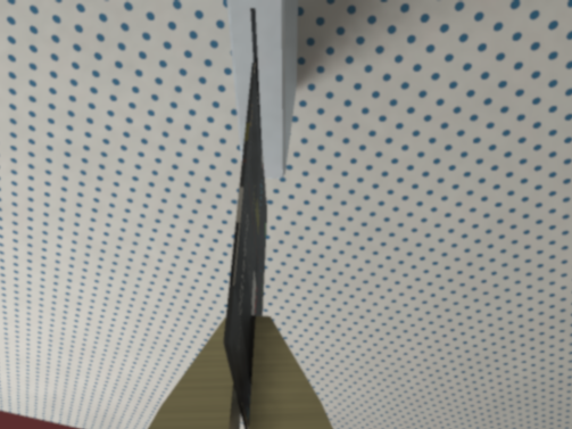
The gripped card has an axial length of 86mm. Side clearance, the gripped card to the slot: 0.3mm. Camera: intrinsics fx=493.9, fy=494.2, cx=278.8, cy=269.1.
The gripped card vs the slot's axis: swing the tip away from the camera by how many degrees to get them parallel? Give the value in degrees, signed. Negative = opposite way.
-1
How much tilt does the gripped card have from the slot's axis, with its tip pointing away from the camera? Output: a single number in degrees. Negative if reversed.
1
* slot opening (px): (257, 98)
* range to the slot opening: 16.5 cm
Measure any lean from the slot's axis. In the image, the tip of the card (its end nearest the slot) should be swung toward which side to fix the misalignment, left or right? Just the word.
right
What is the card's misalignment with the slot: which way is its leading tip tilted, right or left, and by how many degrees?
Left, 4 degrees
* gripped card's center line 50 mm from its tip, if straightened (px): (237, 272)
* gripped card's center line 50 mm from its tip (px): (252, 273)
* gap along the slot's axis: 14.9 mm
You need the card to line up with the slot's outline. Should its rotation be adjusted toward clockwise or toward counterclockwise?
It should be adjusted toward clockwise.
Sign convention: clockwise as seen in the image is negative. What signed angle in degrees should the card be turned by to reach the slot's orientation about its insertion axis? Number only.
-2
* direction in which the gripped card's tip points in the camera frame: [0.02, -0.77, 0.64]
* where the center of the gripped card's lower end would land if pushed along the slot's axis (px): (266, 118)
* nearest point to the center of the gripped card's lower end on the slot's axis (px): (251, 126)
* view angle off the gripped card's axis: 37 deg
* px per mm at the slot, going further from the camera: 2.8
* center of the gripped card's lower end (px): (260, 146)
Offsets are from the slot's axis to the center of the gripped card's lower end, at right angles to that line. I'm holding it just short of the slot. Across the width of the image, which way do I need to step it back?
To the left.
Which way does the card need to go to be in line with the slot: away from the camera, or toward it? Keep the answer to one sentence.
It needs to go toward the camera.
